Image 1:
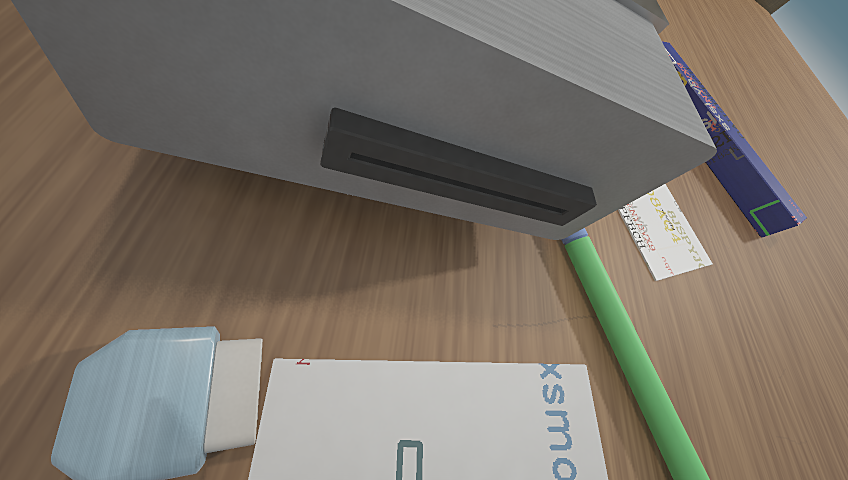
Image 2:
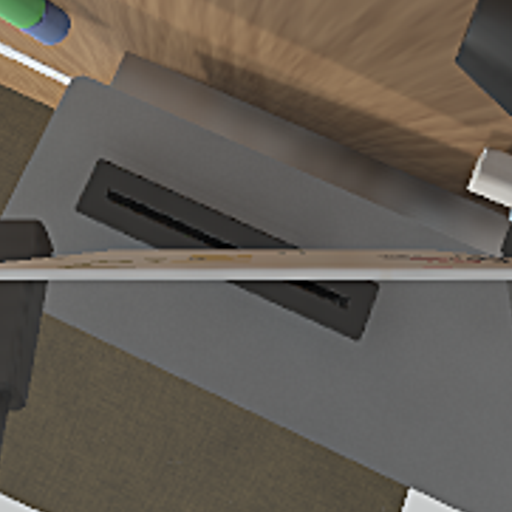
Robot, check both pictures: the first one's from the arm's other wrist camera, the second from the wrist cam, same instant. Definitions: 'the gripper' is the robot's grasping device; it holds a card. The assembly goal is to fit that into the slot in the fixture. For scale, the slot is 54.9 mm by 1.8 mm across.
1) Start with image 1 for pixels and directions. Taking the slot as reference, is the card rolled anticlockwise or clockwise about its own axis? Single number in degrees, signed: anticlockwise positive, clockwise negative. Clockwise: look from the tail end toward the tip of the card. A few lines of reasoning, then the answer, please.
Across its tip, its midline runs from (282, 358) to (577, 364)
Matched to the slot, that would run from (270, 350) to (545, 369)
So it's rolled about 23° anticlockwise
Final answer: 23

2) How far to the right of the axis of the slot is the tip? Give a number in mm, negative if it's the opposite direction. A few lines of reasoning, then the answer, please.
Tip at (429, 361), slot at (471, 188)
Gap along the axis ≈ 36.9 mm
Pushed straight in, it lands at (427, 186)
Its miss has a component of 44.2 px to the left
Scale that way ≈ 4.47 px/mm
Offset = 44.2 / 4.47 = 9.9 mm
Final answer: -9.9

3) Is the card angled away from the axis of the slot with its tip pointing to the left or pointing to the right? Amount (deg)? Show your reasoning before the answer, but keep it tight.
Tip at (429, 361)
10 mm back along its center line: (428, 427)
If it were straight, that would be at (430, 427)
The difference has a component of 1.3 px to the left
At about 6.21 px/mm, that's 1.3 / 6.21 = 0.2 mm
Its tail end leans asin(0.2 / 10) = 1° that way, so its tip points to the right
Final answer: right, 1°

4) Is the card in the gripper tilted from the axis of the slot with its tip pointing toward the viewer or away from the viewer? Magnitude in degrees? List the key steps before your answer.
Tip at (429, 361)
10 mm back along its center line: (428, 427)
If it were straight, that would be at (430, 427)
The difference has a component of 0.1 px toward the viewer
At about 0.68 px/mm, that's 0.1 / 0.68 = 0.1 mm
Its tail end leans asin(0.1 / 10) = 1° that way, so its tip points away from the viewer
Final answer: away, 1°

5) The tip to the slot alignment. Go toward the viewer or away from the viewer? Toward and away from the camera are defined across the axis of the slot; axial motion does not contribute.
away

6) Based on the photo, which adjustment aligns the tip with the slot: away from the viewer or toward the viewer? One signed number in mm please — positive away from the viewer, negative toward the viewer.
1.7
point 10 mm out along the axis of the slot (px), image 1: (475, 227)
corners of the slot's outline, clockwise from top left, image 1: (354, 154), (565, 210), (560, 214), (352, 159)
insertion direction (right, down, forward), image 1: [0.00, -0.90, 0.44]
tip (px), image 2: (271, 253)
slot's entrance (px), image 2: (225, 247)
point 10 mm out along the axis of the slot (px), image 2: (222, 247)
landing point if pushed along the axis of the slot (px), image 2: (273, 251)

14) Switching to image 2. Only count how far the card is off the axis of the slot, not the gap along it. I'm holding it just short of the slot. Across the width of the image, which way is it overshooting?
To the right.

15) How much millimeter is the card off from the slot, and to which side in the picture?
10.0 mm to the right
